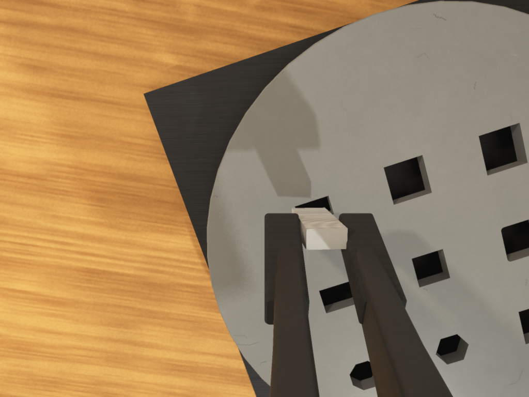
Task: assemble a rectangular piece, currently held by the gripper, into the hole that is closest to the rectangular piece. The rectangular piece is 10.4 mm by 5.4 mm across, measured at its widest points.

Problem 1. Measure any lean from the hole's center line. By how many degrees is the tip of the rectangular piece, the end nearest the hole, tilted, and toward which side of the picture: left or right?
3° to the left

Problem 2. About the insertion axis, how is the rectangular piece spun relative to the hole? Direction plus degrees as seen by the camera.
CW 18°

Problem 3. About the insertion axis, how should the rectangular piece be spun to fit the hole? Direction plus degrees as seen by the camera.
CCW 18°

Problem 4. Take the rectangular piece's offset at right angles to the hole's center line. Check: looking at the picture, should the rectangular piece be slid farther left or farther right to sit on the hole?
Farther right
